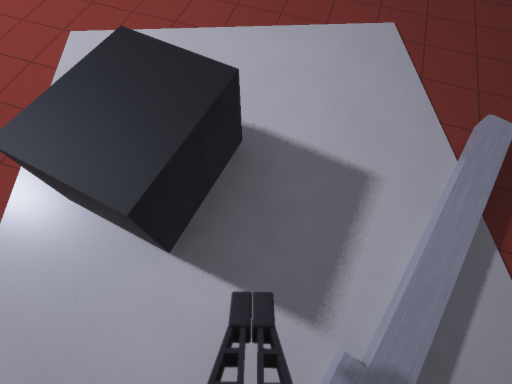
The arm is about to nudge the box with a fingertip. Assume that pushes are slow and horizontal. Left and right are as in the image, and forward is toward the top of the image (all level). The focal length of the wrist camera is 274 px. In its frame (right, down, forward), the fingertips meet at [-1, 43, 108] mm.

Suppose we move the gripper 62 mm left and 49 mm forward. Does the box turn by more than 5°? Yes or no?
Yes

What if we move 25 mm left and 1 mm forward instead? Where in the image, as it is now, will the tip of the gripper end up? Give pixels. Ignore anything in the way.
[189, 297]

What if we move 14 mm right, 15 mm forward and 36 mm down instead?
[278, 275]

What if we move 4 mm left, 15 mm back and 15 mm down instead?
[242, 342]

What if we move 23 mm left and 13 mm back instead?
[190, 337]

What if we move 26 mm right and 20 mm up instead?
[332, 295]
